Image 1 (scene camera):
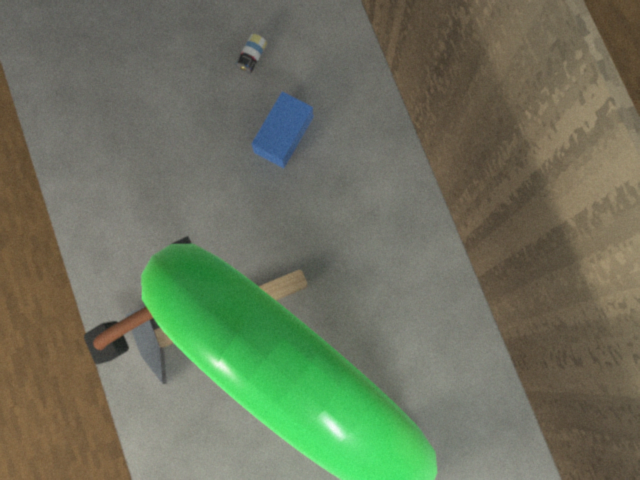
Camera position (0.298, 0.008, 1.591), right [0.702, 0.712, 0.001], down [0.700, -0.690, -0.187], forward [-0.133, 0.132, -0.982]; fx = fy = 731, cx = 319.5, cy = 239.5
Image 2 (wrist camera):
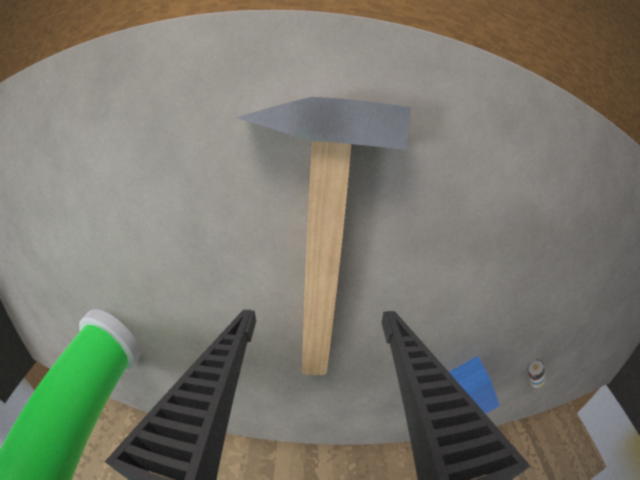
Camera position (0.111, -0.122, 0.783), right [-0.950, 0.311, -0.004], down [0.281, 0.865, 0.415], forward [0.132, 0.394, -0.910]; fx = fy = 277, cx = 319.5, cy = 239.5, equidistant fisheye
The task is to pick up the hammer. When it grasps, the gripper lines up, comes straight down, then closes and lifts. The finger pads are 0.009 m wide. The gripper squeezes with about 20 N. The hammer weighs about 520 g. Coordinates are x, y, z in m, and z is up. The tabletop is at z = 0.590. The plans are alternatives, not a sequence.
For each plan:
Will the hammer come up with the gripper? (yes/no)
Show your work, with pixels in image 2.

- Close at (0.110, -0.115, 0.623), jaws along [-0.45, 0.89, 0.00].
Open fingertips: (279, 86) and (371, 177)
Their height above the table: 0.033 m
Way in: clear.
Between the pads: nothing. They close 0.006 m short of it.
Answer: no

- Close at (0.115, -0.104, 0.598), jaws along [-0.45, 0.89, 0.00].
Open fingertips: (283, 108) and (363, 186)
Their height above the table: 0.008 m
Way in: a finger hits the hammer at (282, 104).
Answer: no
